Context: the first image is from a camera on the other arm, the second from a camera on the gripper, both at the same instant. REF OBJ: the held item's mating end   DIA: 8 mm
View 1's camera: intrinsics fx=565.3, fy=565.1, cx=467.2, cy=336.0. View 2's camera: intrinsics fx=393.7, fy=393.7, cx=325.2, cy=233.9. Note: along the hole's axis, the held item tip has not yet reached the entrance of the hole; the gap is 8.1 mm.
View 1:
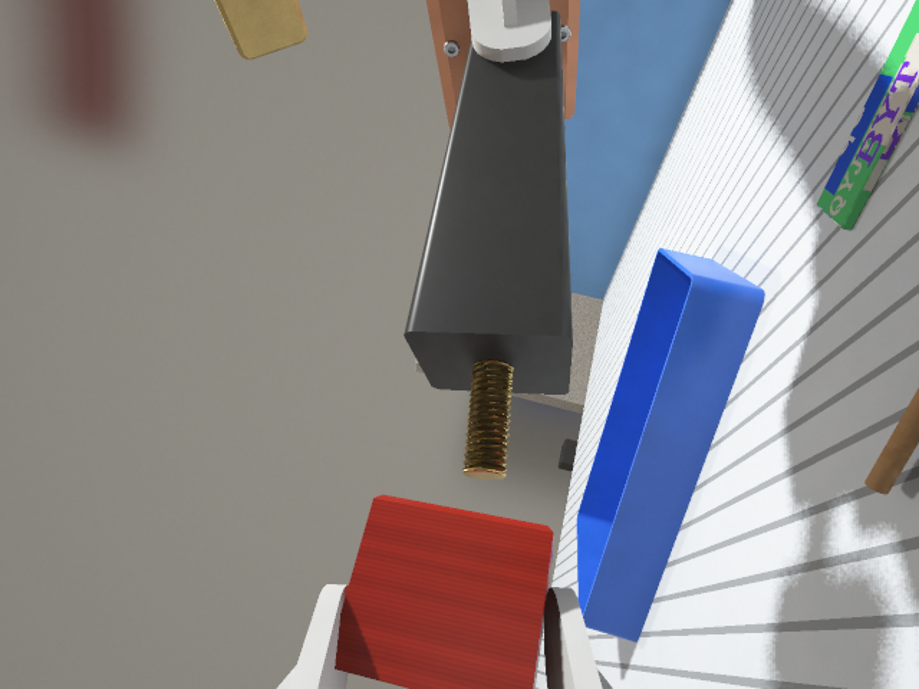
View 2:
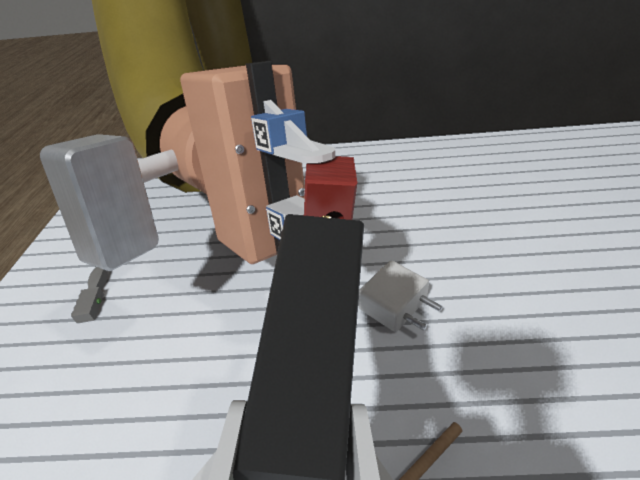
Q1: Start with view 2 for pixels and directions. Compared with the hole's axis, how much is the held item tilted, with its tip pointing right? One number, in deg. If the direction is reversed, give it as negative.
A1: 4
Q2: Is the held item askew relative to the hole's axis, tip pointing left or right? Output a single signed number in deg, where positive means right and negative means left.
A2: 4
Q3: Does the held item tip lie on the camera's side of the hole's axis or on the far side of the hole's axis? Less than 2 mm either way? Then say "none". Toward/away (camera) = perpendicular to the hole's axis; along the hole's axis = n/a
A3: camera's side
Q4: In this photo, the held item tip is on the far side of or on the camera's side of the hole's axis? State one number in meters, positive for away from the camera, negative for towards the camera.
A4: -0.0038
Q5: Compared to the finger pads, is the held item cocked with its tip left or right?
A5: right
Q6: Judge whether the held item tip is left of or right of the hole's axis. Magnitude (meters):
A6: 0.0038 m left
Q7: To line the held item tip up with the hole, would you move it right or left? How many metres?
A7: 0.0038 m right
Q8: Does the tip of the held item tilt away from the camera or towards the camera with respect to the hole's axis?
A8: away
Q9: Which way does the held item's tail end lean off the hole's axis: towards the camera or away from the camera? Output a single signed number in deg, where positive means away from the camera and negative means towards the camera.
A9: -6
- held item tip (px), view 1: [484, 475]
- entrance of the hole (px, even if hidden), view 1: [496, 531]
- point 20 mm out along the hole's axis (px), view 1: [515, 424]
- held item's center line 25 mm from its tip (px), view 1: [494, 346]
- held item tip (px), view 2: [325, 223]
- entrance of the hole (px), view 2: [334, 219]
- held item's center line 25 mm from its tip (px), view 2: [321, 256]
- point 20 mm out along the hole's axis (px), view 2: [335, 247]
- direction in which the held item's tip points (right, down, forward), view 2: [0.07, -0.52, 0.85]
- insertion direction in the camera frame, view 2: [-0.01, -0.61, 0.79]
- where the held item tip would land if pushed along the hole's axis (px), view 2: [325, 212]
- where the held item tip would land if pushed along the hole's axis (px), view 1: [474, 522]
